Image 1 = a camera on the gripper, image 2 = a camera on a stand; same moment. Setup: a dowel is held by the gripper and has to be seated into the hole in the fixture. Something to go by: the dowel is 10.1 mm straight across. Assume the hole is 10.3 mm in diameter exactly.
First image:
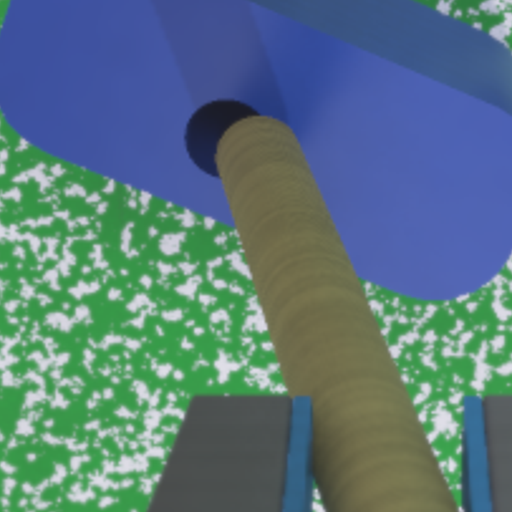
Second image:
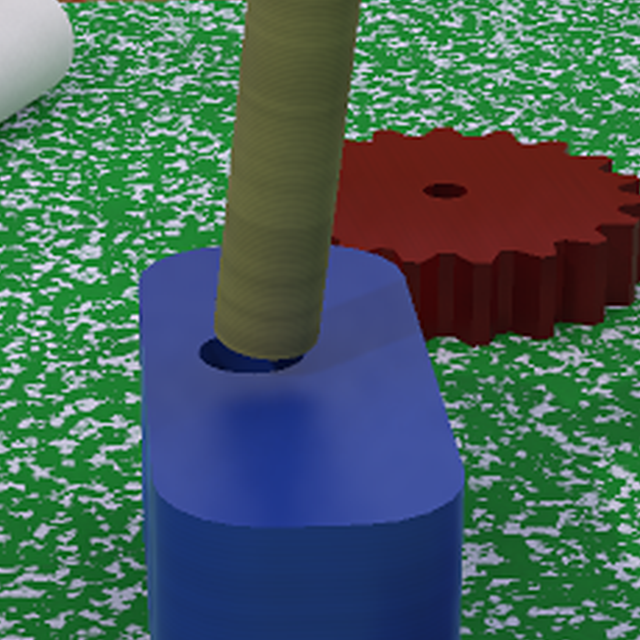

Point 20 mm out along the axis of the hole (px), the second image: [250, 156]
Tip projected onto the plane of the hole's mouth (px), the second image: [266, 367]
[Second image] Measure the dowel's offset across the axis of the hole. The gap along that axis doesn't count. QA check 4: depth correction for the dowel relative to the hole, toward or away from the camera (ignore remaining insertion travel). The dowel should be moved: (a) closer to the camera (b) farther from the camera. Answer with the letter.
b
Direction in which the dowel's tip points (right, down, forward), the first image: [-0.21, -0.47, 0.86]
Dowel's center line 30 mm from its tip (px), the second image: [298, 49]
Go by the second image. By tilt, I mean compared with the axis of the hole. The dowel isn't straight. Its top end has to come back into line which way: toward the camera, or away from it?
away
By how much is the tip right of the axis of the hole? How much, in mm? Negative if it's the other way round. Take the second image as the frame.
1.4
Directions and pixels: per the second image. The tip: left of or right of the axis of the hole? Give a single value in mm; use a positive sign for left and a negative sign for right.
-1.4
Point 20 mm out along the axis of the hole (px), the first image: [211, 208]
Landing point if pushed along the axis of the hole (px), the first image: [260, 143]
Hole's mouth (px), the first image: [227, 139]
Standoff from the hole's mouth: 3.9 mm
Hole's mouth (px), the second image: [251, 352]
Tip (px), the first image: [258, 156]
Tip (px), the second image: [266, 329]
